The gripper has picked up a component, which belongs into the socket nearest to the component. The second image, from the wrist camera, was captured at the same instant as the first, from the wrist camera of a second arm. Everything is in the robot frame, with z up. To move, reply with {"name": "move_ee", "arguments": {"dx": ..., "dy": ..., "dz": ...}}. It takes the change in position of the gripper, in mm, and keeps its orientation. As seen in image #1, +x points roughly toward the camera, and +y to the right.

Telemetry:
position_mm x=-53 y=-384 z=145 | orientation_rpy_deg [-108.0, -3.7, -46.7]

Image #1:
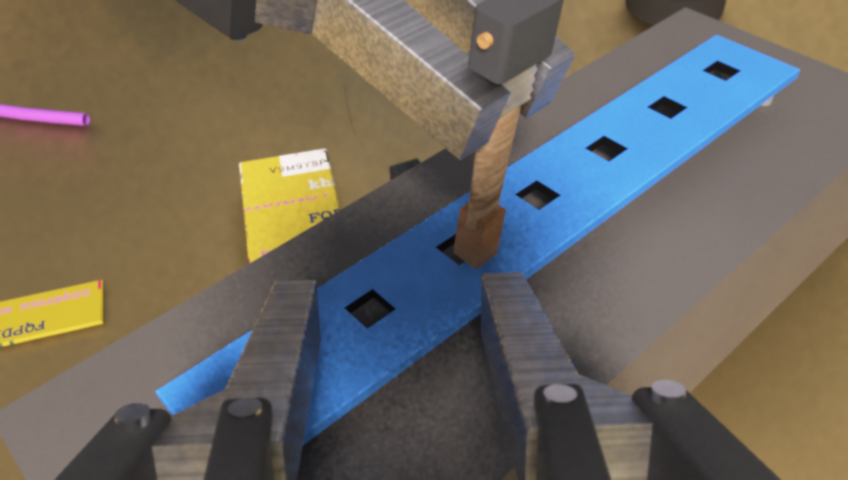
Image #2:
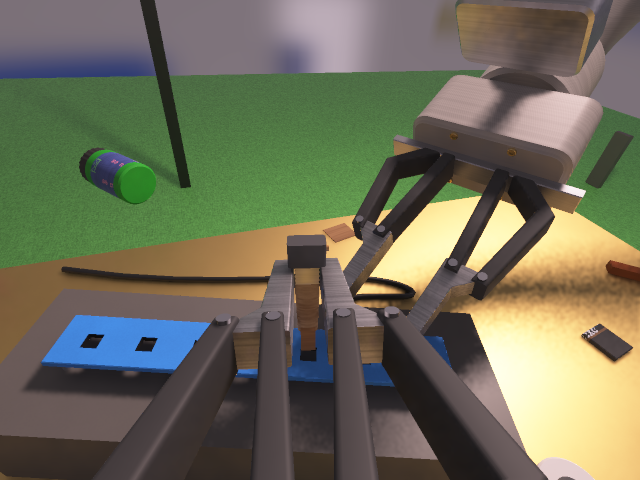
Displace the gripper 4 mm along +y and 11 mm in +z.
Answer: {"name": "move_ee", "arguments": {"dx": 0, "dy": 4, "dz": 11}}
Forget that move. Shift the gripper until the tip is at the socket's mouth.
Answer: {"name": "move_ee", "arguments": {"dx": -3, "dy": -3, "dz": -1}}
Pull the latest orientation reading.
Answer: [-108.0, -3.7, -46.7]
